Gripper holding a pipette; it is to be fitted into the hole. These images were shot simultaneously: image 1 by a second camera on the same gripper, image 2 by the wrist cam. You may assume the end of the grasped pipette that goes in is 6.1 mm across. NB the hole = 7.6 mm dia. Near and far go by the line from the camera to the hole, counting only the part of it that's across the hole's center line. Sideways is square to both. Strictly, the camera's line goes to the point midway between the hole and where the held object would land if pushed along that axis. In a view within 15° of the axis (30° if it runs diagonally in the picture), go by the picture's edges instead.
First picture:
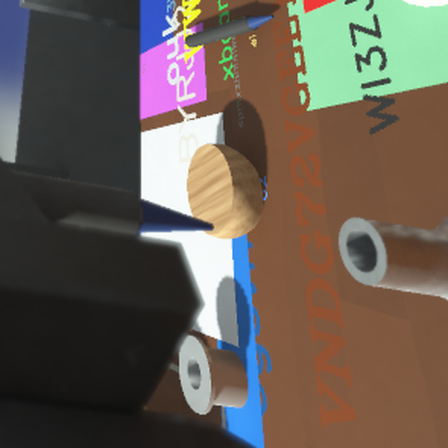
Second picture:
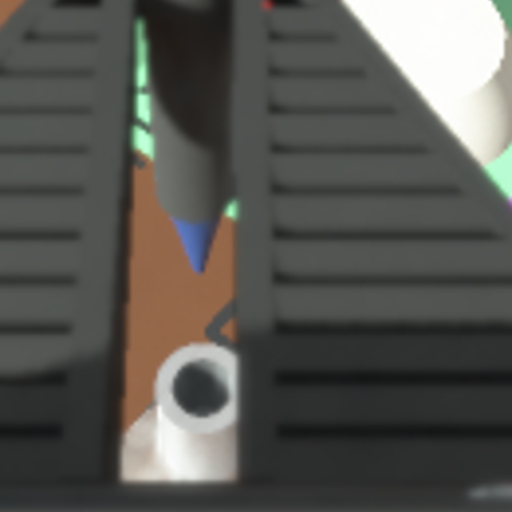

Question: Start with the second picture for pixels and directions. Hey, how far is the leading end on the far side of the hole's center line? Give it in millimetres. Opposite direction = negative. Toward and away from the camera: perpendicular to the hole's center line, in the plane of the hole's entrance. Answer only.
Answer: -0.6
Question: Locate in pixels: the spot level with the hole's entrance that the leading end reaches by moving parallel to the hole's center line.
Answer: [204, 391]
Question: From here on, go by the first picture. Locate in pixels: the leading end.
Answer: [212, 227]
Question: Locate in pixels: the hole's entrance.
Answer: [361, 250]
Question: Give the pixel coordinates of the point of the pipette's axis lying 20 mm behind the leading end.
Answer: [113, 210]
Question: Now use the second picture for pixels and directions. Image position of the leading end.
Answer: [199, 268]
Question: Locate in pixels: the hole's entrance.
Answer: [202, 387]
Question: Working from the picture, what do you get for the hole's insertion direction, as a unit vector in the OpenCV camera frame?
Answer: [0.00, 0.63, 0.78]
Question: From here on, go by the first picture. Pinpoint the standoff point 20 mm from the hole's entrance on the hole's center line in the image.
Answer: [270, 235]
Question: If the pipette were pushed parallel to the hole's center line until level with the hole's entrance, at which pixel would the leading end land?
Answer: [364, 252]
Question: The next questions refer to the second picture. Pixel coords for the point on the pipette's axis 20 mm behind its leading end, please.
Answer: [195, 169]
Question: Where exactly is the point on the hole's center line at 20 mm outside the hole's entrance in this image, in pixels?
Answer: [199, 316]
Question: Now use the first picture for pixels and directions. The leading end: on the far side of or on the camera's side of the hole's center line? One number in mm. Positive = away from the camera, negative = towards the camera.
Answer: -0.6
